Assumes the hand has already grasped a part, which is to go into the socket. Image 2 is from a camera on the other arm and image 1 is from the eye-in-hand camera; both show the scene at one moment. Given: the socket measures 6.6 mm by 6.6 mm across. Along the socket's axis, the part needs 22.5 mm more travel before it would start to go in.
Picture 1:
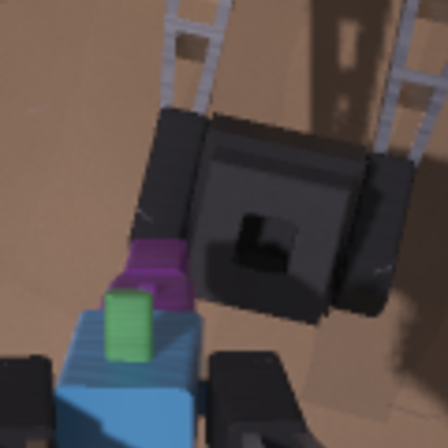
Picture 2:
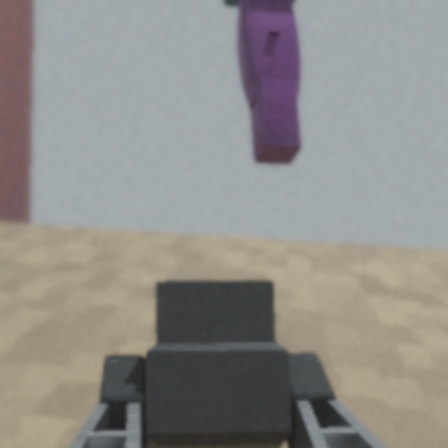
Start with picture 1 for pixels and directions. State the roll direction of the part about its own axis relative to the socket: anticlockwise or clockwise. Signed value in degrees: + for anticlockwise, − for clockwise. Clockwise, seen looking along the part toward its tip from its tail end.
12
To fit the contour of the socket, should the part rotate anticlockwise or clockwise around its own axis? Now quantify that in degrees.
12° clockwise
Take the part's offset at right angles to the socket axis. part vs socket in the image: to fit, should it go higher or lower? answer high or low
low
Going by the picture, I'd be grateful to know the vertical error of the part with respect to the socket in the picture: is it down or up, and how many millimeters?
Up, 2.7 mm
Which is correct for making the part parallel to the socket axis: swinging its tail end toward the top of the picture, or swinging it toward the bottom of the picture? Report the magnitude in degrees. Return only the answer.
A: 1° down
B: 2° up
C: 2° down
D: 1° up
B
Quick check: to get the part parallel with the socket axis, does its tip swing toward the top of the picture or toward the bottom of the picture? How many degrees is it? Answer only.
2° down
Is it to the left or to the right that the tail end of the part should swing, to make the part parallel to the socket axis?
Left
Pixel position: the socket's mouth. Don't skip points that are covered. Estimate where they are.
(264, 244)
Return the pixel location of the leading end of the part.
(159, 267)
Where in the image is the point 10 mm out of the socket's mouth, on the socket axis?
(261, 265)
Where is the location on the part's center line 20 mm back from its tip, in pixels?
(147, 325)
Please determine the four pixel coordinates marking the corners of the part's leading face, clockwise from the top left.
(130, 238), (189, 239), (189, 295), (130, 294)
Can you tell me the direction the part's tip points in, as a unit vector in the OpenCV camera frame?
[0.09, -0.37, 0.92]
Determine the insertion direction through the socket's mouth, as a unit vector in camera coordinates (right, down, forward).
[0.12, -0.33, 0.93]
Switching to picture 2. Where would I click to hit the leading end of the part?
(277, 155)
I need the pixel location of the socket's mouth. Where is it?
(211, 297)
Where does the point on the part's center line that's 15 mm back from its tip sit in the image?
(270, 68)
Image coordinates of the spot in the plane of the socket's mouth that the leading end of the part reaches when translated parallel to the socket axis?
(283, 295)
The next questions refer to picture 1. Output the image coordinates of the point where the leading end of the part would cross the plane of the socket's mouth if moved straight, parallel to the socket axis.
(177, 220)
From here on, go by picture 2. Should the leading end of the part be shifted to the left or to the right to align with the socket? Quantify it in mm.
10.7 mm left
